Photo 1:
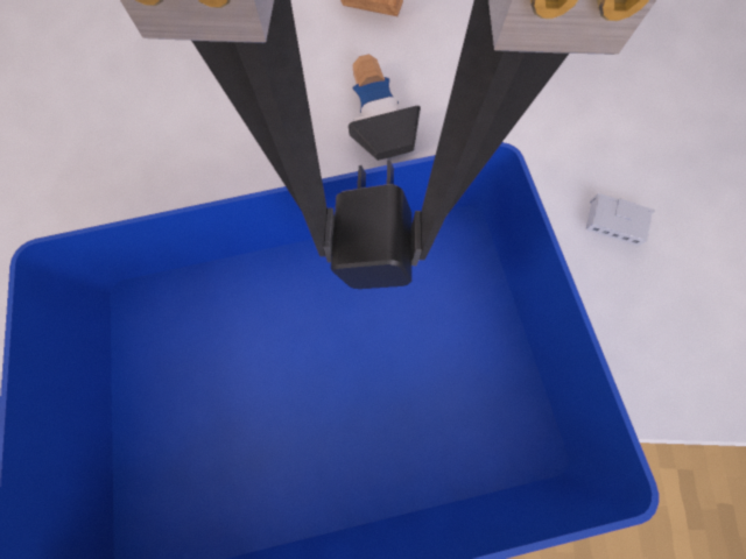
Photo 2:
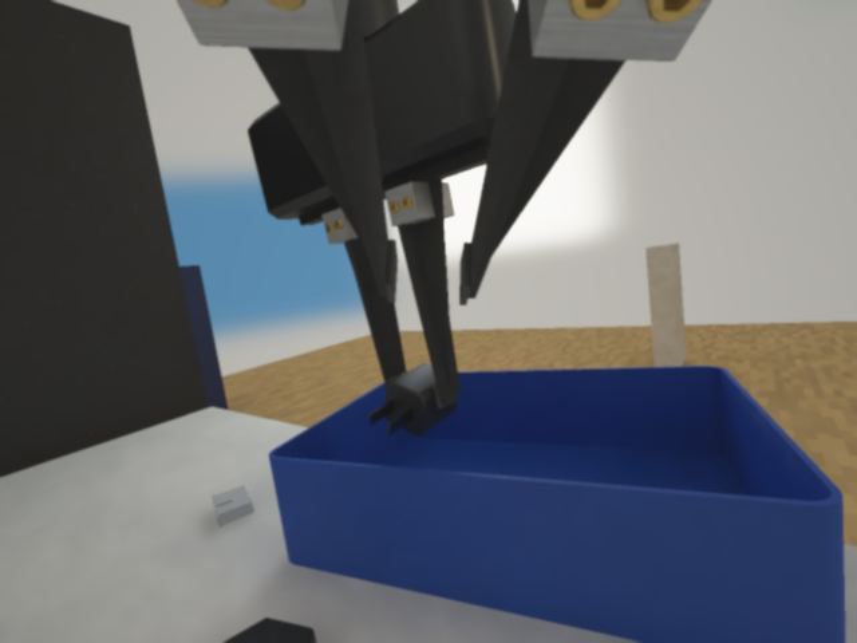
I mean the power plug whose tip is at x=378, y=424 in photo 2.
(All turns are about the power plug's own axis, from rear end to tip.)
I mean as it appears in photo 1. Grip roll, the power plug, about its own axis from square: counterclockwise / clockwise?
Counterclockwise
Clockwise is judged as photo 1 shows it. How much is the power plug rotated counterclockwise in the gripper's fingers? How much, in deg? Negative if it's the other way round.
+18
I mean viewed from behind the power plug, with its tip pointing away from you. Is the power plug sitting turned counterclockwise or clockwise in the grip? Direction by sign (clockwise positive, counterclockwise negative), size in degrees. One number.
-18
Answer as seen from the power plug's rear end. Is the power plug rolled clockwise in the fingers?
No
